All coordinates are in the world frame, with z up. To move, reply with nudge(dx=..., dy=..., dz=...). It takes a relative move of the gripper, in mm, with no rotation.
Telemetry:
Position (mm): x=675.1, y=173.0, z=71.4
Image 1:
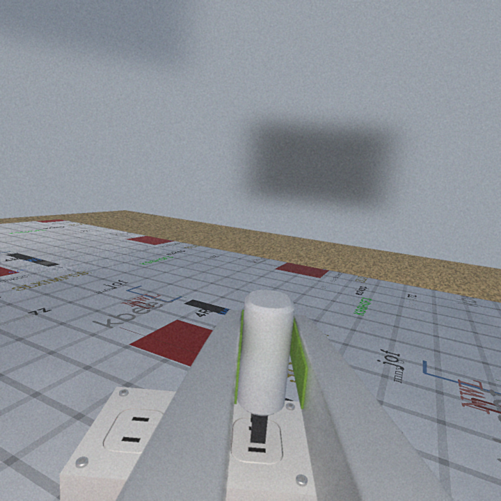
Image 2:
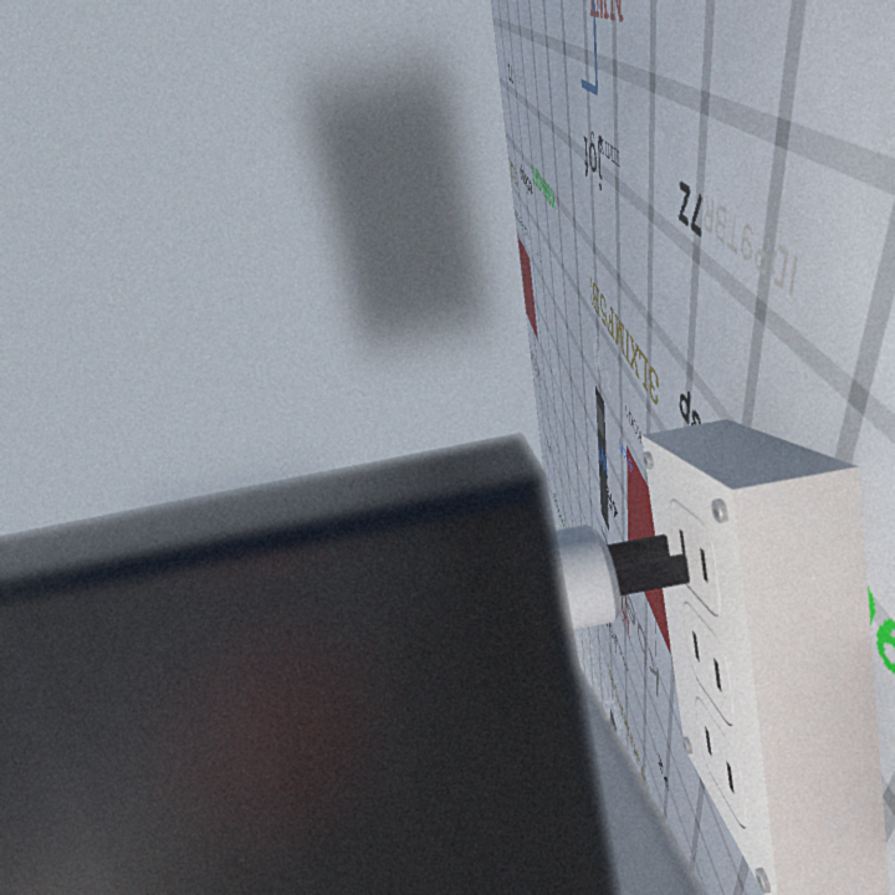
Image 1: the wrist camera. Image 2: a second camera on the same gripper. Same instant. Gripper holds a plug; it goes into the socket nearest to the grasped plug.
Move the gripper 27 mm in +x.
nudge(dx=27.0, dy=0.0, dz=0.0)
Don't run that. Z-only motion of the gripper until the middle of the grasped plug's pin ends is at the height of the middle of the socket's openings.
nudge(dx=0.0, dy=0.0, dz=-3.4)
